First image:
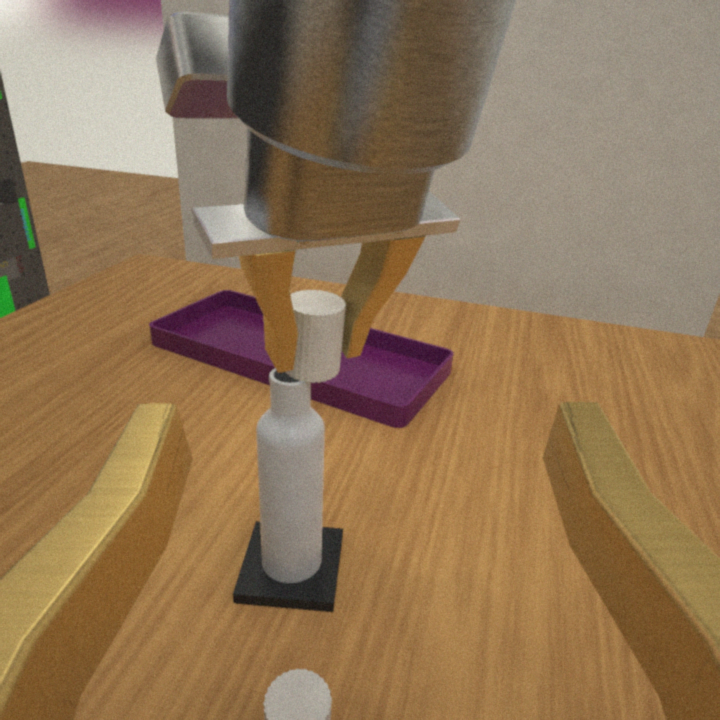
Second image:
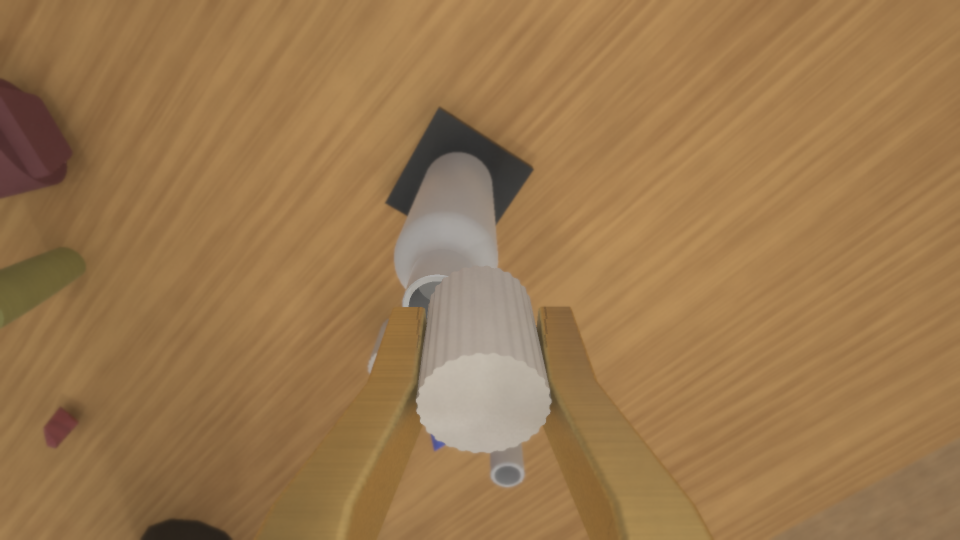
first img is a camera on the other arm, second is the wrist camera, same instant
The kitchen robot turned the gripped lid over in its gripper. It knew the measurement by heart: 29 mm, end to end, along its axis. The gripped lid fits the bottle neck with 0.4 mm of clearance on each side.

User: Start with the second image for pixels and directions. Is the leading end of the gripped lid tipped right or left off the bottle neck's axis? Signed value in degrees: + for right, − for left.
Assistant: -1.7
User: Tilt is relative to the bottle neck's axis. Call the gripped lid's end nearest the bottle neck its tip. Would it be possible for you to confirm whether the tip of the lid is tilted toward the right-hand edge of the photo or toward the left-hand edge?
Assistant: It is tilted toward the left-hand edge.
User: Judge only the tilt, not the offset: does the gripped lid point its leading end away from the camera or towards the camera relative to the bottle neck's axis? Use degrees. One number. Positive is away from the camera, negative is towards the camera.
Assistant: -3.4
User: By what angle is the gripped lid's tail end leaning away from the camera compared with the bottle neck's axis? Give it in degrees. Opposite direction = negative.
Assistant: +3.4
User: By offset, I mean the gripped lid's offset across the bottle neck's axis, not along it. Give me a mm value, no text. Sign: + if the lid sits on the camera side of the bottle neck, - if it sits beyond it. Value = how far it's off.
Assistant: 0.9
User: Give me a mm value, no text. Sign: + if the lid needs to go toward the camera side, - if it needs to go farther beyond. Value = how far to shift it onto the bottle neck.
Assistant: -0.9
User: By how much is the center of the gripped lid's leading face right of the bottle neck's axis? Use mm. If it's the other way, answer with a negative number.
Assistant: +9.3
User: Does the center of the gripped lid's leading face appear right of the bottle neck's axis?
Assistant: Yes
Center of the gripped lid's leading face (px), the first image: [311, 367]
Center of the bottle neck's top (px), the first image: [290, 374]
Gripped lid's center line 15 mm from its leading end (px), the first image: [313, 335]
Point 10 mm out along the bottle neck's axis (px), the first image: [290, 352]
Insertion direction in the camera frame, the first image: [-0.05, 0.88, 0.47]
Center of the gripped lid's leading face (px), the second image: [479, 310]
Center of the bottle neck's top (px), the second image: [438, 307]
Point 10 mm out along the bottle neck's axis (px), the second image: [434, 331]
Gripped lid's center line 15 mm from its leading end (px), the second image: [481, 352]
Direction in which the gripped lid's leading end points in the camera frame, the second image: [-0.02, -0.48, 0.88]
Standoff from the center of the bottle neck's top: 1.2 mm
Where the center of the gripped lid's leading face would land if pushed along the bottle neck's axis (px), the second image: [479, 307]
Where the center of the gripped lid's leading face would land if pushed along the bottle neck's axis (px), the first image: [311, 369]
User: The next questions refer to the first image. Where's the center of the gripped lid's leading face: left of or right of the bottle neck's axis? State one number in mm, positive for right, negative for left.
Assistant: +8.6
